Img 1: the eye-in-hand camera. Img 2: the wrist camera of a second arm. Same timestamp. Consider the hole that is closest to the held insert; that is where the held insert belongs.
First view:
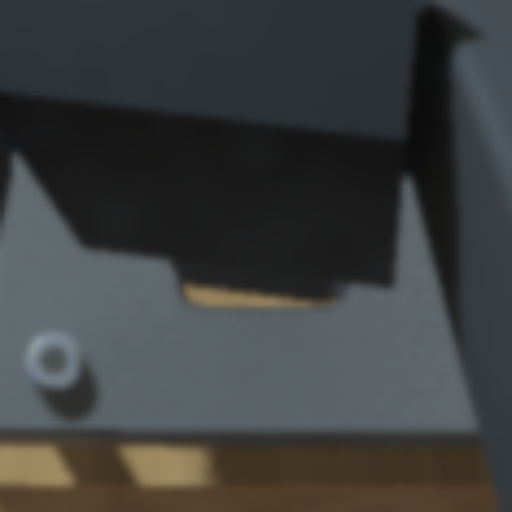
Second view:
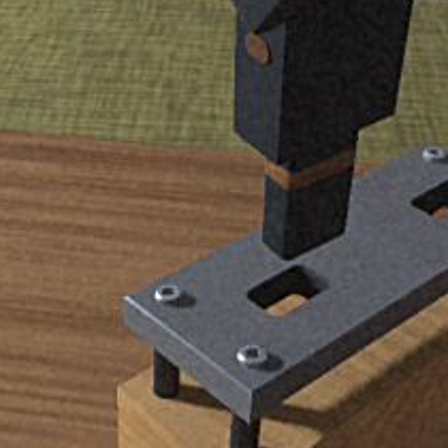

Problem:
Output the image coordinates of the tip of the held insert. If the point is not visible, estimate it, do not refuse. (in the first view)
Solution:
[261, 252]
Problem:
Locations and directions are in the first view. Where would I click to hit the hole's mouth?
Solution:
[263, 258]
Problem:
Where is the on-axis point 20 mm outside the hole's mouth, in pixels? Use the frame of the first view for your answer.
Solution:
[279, 196]
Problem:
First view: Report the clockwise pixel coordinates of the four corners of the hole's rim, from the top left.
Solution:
[183, 212], [342, 213], [345, 304], [183, 303]
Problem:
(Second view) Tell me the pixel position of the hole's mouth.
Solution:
[288, 289]
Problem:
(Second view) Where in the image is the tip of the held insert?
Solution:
[303, 237]
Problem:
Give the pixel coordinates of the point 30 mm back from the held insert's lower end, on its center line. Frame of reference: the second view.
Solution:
[319, 74]
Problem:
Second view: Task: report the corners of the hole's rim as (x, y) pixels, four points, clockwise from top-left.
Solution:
[244, 294], [299, 263], [332, 284], [276, 316]
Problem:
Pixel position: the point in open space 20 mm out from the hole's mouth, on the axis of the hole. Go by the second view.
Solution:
[301, 190]
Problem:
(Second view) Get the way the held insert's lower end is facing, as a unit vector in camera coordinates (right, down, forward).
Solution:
[0.05, 0.70, 0.71]
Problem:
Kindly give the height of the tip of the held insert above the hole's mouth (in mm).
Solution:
13 mm
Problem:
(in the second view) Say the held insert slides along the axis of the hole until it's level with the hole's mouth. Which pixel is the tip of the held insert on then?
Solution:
[295, 298]
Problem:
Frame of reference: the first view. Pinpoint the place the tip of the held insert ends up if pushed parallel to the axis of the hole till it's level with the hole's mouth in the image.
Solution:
[252, 288]
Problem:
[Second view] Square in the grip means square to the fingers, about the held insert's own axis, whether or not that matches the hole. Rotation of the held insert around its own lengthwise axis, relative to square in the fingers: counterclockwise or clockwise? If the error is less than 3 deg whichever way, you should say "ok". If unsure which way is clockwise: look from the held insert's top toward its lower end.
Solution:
clockwise
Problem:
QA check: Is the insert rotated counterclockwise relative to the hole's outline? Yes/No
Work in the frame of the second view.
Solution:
No
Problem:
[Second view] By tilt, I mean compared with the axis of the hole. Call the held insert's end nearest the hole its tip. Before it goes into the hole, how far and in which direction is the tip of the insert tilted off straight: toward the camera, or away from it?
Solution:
7° away from the camera
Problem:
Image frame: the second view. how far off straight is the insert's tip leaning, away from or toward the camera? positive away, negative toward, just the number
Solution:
+7°
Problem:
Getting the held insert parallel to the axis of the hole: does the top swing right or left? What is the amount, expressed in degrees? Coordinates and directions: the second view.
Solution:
right, 2 deg
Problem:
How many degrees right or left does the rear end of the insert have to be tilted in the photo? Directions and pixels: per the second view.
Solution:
2° right.
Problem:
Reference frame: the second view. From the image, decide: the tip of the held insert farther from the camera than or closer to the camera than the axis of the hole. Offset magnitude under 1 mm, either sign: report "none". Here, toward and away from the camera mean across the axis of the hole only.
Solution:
closer
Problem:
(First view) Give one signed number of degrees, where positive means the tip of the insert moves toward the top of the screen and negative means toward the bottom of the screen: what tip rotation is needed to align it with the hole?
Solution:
-3
